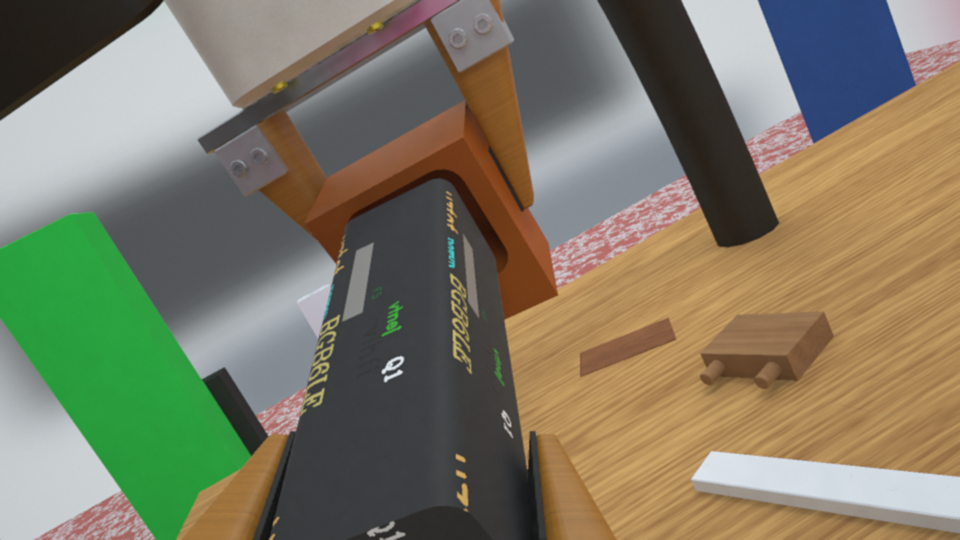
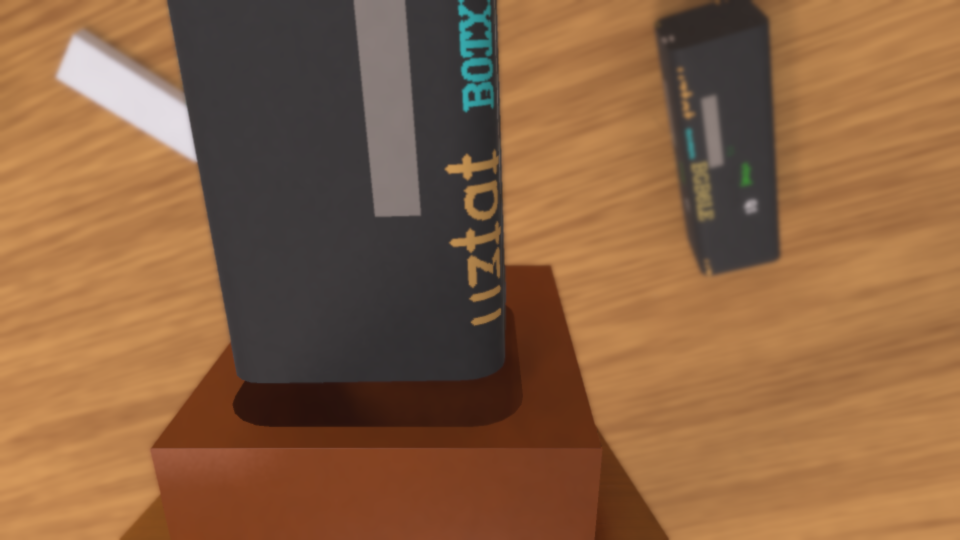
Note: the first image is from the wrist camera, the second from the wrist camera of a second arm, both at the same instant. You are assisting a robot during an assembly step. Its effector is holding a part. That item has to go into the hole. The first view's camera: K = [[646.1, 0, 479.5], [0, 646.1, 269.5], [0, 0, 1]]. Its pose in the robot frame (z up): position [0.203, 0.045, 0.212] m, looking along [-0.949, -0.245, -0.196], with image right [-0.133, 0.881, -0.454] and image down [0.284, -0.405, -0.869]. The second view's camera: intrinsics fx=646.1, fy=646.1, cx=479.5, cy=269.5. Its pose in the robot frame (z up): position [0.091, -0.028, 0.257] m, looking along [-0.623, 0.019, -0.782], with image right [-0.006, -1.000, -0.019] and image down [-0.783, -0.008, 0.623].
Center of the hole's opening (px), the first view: [428, 244]
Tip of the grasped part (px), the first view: [421, 247]
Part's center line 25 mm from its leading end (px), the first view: [420, 296]
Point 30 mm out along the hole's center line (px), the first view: [420, 300]
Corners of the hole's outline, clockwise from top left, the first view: [336, 221], [451, 160], [516, 265], [408, 316]
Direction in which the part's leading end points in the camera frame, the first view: [-0.06, -0.53, 0.84]
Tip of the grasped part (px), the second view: [387, 322]
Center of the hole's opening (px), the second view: [390, 350]
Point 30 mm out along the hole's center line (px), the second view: [379, 155]
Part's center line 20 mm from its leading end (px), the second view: [374, 187]
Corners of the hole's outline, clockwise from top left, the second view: [297, 297], [512, 297], [526, 427], [215, 427]
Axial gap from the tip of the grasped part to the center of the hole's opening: 6.1 mm
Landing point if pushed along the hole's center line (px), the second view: [389, 359]
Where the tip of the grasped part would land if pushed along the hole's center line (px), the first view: [423, 237]
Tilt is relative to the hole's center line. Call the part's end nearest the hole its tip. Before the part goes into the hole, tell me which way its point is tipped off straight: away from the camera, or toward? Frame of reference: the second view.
Toward
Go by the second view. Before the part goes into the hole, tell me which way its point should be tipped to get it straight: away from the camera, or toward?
Away
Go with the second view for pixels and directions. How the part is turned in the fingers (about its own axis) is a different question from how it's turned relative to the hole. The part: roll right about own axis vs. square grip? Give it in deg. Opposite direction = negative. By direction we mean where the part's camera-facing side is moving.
27
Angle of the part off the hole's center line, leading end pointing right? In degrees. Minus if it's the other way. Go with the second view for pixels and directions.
2
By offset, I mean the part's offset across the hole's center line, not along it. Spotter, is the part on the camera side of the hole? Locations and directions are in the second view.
Yes
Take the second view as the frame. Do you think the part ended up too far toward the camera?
Yes
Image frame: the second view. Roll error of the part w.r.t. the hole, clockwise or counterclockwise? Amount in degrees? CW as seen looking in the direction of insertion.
2° clockwise
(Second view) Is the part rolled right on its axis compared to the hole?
No
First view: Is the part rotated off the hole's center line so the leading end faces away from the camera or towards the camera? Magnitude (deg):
1° towards
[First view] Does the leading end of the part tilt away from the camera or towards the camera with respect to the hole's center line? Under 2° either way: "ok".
ok
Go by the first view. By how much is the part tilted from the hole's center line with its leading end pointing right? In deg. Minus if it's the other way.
-4
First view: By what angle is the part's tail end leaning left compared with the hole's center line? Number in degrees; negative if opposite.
-4
